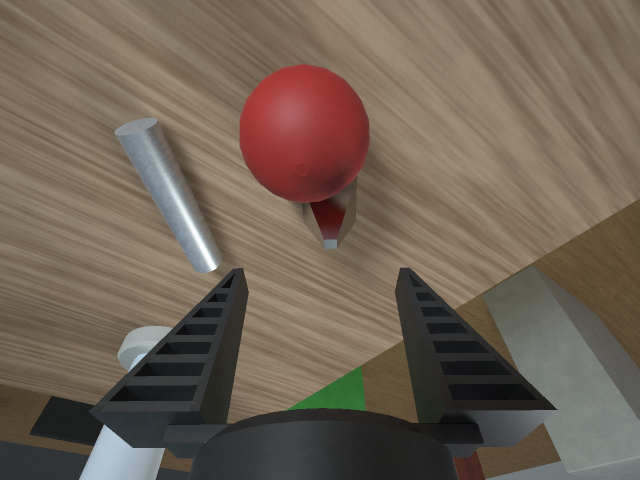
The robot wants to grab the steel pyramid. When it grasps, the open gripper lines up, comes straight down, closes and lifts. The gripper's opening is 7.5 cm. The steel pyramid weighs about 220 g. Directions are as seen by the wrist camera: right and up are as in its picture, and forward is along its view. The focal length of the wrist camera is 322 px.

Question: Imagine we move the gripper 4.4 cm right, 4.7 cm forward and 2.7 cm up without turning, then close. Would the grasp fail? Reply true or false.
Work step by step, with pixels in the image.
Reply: Open fingertips: (331, 229) and (448, 228)
Their height above the table: 2.9 cm
Way in: a finger hits the steel pyramid at (324, 239).
Answer: true
